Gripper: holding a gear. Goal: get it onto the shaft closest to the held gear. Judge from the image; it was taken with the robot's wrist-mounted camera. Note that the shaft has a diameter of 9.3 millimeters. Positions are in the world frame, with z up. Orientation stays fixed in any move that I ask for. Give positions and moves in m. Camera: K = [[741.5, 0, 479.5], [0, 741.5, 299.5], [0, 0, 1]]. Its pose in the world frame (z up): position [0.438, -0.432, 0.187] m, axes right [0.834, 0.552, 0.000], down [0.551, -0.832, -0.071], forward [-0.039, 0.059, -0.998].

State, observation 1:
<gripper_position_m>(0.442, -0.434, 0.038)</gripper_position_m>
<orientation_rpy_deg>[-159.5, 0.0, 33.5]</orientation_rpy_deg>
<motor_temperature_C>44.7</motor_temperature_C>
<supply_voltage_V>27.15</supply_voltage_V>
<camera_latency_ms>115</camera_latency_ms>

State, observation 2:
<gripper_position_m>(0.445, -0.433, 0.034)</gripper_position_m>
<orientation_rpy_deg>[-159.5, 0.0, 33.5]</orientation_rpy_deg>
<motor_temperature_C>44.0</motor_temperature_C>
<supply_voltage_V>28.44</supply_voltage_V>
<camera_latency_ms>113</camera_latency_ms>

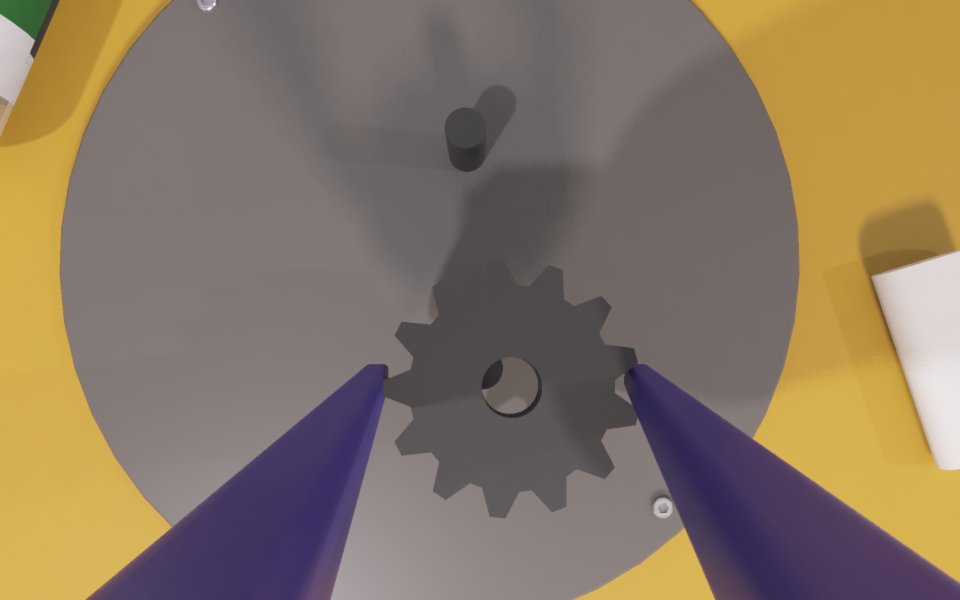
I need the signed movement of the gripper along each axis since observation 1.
(0.003, 0.001, -0.004)

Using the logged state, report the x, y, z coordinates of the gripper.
(0.445, -0.433, 0.034)

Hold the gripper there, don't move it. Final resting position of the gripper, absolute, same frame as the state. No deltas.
(0.445, -0.433, 0.034)

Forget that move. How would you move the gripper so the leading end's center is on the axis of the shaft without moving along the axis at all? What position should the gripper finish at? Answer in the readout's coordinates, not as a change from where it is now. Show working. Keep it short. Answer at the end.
Now at (0.445, -0.433, 0.034)
Move by (-0.007, 0.000, 0.000)
x: 0.445 - 0.007 = 0.438
y: -0.433 + 0.000 = -0.433
z: 0.034 + 0.000 = 0.034
Answer: (0.438, -0.433, 0.034)

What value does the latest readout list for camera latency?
113 ms
